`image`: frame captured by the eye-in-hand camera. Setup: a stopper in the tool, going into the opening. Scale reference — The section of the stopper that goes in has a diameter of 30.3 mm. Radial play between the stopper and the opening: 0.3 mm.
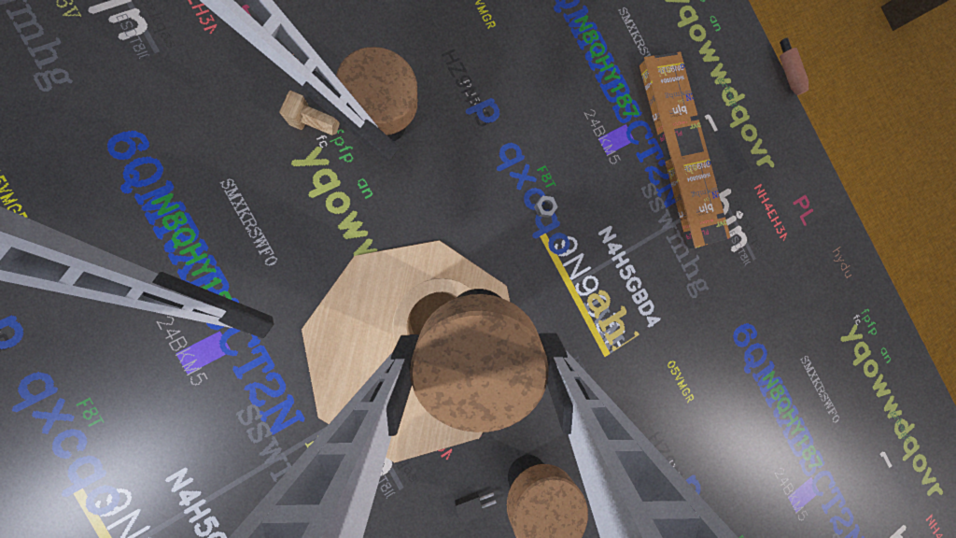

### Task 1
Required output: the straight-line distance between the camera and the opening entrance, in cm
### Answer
15.5 cm
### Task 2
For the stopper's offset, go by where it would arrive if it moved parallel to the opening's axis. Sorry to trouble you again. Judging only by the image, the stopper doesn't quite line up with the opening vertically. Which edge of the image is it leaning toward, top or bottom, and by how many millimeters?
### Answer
Top, 4 mm
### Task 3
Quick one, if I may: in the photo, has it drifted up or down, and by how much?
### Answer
Up, 4 mm
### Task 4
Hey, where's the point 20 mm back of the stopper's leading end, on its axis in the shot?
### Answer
[478, 340]
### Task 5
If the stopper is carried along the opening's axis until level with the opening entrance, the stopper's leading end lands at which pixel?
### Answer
[475, 316]
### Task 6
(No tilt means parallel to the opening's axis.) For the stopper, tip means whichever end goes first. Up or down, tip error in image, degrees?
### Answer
Up 19°
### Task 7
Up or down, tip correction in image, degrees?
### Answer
Down 19°
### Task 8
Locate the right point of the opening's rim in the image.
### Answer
[475, 325]
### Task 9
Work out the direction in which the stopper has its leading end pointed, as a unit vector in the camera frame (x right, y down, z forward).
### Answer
[0.00, -0.27, 0.96]
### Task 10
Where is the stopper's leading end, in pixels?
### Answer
[478, 317]
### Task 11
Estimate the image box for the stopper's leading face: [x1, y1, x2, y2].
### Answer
[447, 288, 509, 345]
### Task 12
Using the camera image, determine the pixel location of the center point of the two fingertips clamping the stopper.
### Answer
[478, 344]
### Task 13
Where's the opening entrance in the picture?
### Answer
[441, 326]
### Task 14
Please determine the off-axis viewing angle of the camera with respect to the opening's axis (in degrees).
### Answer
7
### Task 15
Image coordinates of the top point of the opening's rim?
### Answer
[442, 291]
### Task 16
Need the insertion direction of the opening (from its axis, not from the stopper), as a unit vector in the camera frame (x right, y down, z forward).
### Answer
[-0.16, 0.06, 0.98]
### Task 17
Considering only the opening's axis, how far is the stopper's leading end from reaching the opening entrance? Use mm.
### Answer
Can't tell exactly when looking along the axis: probably 0 to 15 mm. A side view would help.
